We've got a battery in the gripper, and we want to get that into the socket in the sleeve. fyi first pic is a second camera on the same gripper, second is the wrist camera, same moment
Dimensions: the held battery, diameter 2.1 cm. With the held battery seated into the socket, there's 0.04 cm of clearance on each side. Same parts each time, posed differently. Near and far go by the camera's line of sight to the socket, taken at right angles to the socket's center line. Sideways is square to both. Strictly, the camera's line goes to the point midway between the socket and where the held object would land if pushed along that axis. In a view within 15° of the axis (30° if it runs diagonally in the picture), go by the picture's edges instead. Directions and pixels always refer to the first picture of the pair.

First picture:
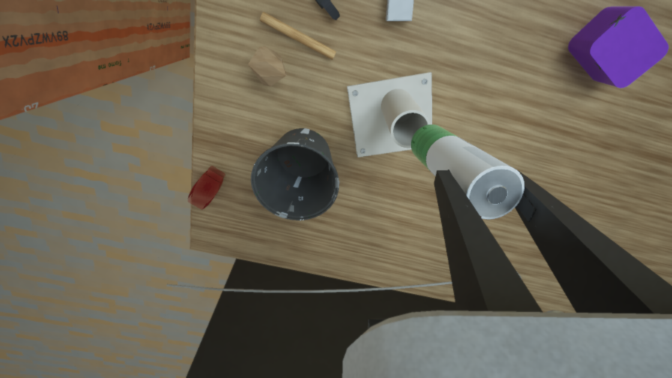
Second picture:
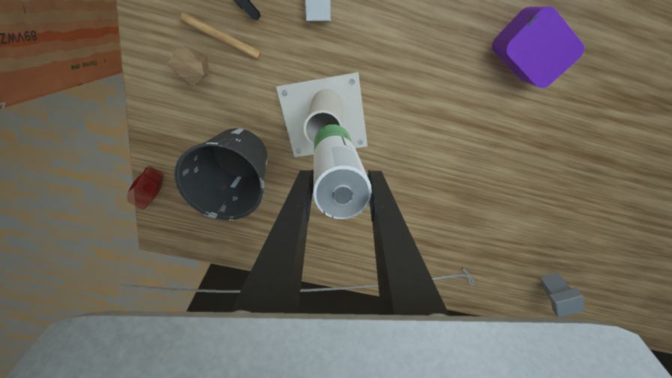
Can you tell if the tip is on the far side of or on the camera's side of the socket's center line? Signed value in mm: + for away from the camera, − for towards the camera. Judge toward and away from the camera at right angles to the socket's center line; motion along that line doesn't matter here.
3.7

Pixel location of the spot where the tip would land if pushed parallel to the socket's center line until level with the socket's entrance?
[420, 129]

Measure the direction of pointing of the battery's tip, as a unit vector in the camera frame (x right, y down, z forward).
[-0.06, -0.40, 0.91]

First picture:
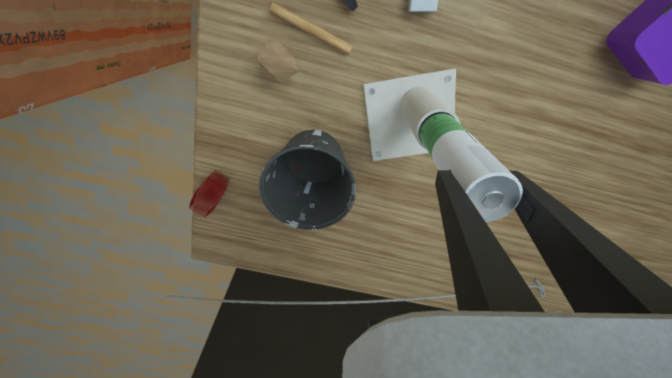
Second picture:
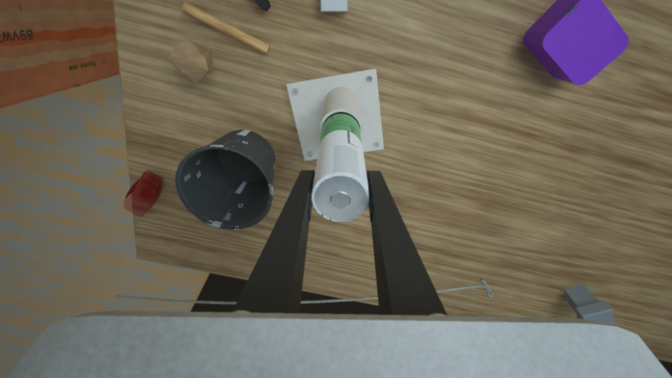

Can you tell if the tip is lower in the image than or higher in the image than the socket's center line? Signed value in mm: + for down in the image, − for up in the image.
0.0

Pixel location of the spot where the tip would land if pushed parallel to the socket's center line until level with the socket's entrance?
[438, 130]

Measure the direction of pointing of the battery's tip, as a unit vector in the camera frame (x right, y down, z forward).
[0.02, -0.50, 0.86]

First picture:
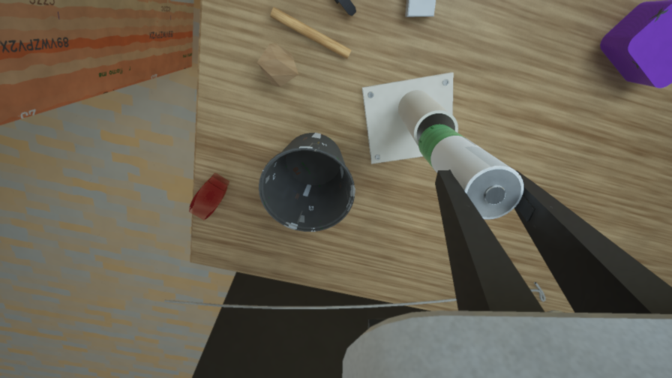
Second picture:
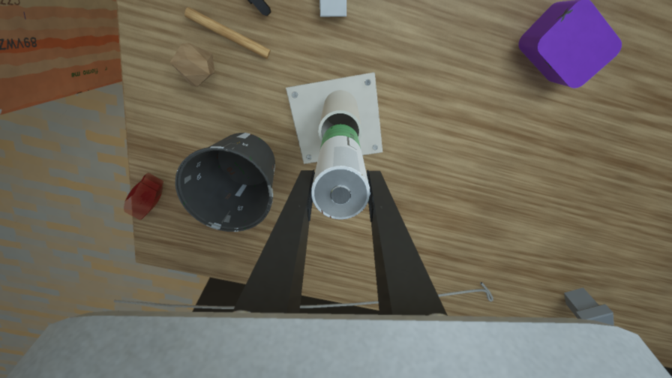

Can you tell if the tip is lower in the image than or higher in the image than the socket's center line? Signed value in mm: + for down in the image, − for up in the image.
4.9

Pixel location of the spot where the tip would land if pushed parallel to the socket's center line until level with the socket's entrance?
[435, 140]

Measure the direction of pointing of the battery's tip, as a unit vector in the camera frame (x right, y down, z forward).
[0.01, -0.40, 0.92]

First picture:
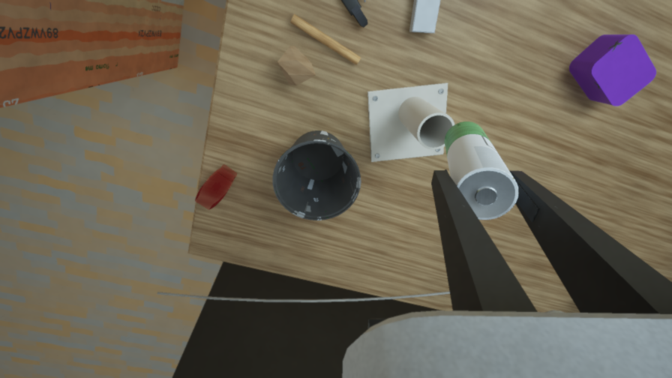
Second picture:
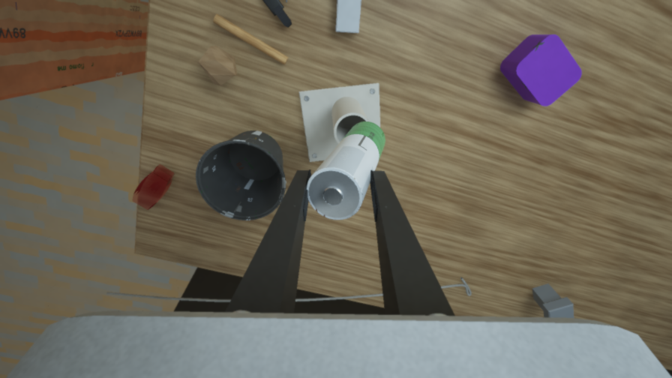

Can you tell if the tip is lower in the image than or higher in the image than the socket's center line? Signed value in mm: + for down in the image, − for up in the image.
-4.3

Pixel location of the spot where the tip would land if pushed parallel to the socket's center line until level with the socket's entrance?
[444, 125]

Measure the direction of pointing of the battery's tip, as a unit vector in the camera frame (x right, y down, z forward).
[0.26, -0.42, 0.87]
